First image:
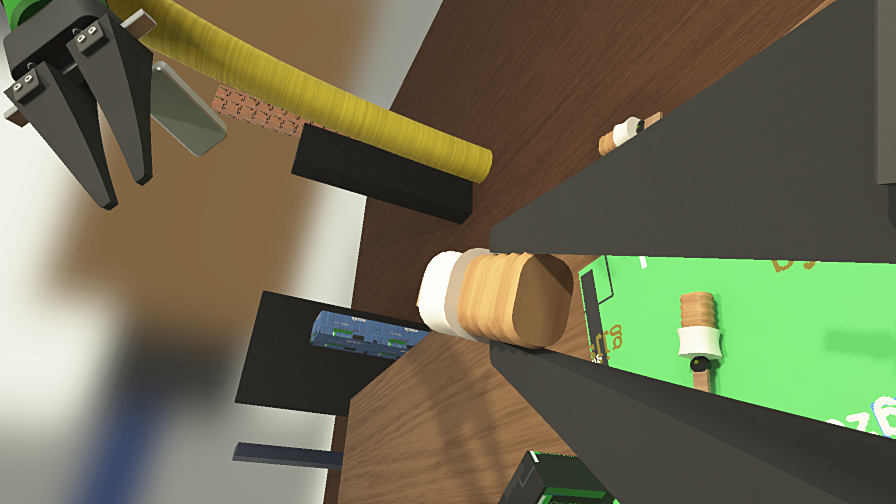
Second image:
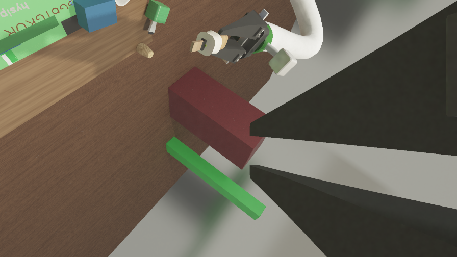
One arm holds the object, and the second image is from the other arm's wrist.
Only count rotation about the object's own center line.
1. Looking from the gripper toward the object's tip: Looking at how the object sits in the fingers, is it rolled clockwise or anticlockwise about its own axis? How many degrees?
Clockwise, 16 deg
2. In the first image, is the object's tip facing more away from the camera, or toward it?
Away
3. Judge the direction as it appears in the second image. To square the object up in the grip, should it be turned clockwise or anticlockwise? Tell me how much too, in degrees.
Clockwise, 16 deg
